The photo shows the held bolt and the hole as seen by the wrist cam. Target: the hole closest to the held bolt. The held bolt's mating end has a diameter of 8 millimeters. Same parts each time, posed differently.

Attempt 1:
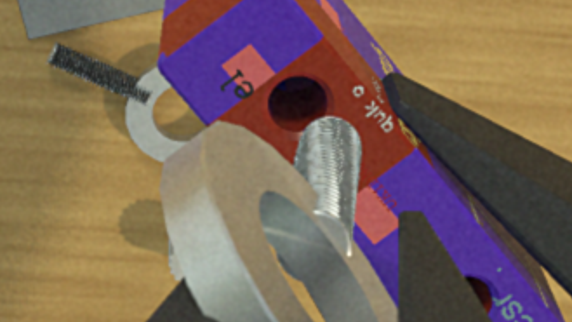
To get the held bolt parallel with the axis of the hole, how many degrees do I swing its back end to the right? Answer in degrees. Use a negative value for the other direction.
6
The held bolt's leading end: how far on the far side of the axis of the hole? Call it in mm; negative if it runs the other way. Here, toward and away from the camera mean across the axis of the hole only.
-1.2
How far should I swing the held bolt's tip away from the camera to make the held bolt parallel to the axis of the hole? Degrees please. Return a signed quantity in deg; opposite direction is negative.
-8

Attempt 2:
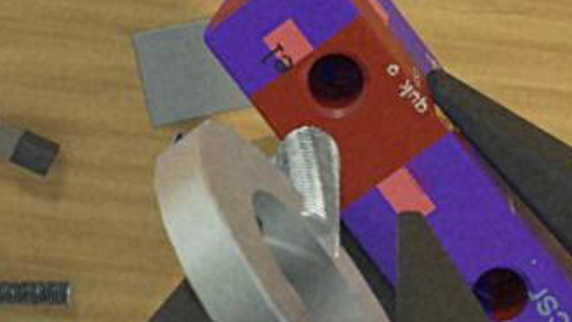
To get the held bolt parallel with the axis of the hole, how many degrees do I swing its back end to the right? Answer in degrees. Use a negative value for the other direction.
-2
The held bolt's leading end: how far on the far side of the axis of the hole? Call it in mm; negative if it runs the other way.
3.4
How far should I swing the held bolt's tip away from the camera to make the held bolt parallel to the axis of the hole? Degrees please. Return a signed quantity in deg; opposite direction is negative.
-2

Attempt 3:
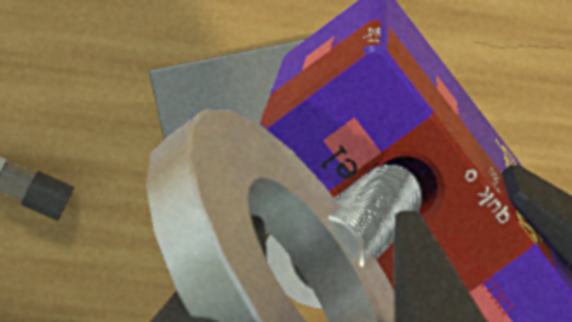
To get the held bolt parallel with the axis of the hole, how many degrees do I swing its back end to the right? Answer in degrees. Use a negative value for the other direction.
11
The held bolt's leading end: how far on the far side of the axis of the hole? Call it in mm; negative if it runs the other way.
0.2
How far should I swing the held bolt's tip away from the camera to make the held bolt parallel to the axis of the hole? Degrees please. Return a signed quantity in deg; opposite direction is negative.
-9

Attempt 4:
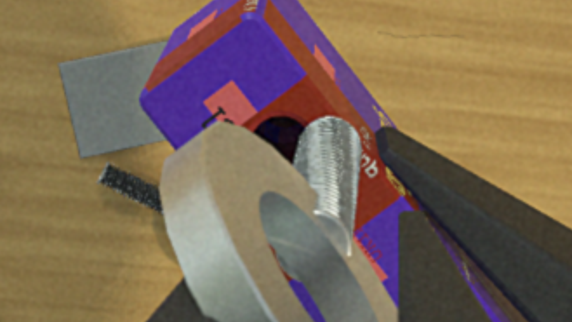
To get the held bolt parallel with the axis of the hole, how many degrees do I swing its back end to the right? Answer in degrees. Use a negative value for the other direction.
3
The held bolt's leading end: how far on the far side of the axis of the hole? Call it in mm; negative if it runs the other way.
-4.6
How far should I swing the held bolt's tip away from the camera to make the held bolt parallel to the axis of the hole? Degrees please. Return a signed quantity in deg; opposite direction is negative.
1
